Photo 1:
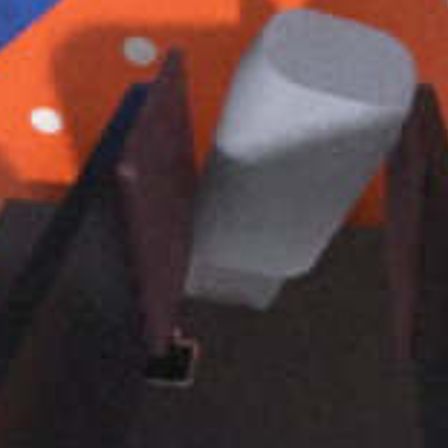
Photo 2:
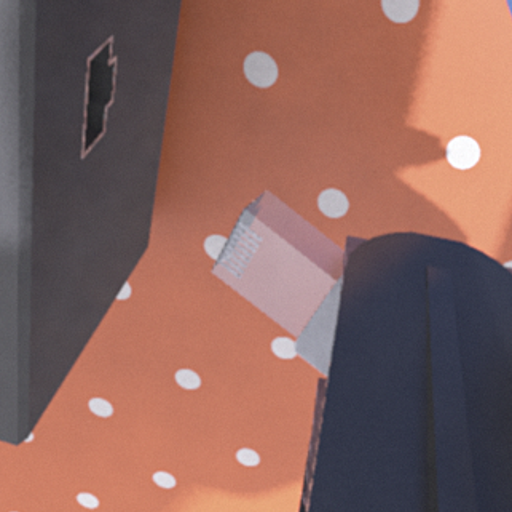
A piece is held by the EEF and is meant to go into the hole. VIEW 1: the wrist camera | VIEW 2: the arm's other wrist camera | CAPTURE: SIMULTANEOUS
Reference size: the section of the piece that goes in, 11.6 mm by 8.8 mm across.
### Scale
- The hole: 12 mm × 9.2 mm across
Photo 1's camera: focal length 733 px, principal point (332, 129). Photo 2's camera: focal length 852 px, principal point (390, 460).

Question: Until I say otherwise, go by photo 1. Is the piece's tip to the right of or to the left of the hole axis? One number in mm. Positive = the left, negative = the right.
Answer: -11.3
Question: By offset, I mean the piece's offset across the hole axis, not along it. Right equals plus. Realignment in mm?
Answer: -11.3 mm
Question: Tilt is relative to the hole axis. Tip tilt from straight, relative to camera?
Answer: 16° away from the camera.
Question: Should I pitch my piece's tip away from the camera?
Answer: No.
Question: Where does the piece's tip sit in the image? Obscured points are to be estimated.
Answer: (228, 281)
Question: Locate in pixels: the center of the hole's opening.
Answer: (153, 360)
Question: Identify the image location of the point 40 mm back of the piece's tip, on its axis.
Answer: (311, 117)
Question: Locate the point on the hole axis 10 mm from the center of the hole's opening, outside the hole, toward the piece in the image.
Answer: (150, 321)
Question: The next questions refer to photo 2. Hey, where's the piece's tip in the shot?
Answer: (238, 230)
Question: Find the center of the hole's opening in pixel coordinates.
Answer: (96, 98)
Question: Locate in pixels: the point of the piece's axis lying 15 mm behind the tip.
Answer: (327, 300)
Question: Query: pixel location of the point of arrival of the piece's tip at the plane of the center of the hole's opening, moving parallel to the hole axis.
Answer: (91, 178)
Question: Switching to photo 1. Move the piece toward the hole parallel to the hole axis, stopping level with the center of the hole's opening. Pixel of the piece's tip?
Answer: (226, 363)
